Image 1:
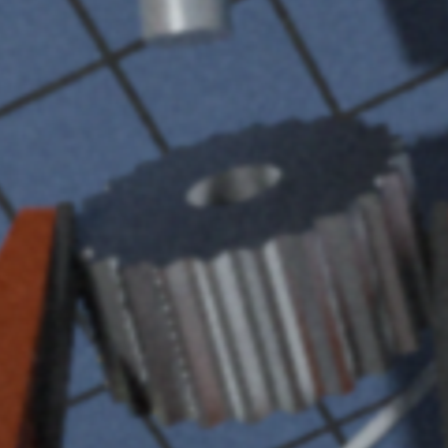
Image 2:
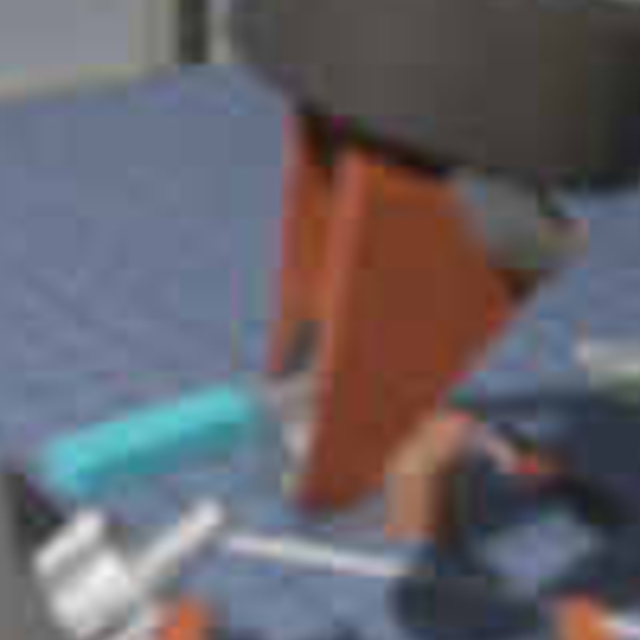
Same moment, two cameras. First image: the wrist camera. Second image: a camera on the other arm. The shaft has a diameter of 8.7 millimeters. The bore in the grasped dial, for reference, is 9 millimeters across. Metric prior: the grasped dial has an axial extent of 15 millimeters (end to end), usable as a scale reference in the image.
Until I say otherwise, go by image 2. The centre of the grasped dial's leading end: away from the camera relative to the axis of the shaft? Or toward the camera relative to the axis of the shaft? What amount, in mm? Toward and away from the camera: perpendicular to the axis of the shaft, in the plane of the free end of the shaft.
away, 4.0 mm

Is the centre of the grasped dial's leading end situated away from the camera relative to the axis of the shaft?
yes

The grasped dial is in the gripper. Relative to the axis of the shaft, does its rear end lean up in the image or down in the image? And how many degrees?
down, 17°

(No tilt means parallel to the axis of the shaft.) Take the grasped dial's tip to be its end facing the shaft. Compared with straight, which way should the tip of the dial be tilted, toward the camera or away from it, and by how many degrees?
Away from the camera, 21°
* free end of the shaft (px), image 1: (188, 38)
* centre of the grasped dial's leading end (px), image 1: (233, 185)
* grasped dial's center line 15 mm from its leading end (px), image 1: (272, 328)
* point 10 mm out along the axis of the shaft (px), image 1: (198, 142)
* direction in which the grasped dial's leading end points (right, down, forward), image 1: [-0.25, -0.96, -0.15]
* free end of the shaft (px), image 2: (224, 513)
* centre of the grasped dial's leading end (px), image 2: (283, 471)
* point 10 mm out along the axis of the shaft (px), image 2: (262, 481)
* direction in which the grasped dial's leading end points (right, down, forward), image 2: [-0.88, 0.33, -0.34]
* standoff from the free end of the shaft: 14.0 mm
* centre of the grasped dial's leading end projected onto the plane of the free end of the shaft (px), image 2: (230, 515)
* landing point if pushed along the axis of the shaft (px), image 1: (218, 40)

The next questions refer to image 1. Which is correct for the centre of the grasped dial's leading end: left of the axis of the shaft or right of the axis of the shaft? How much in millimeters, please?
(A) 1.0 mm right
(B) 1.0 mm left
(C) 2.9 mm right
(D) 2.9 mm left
C
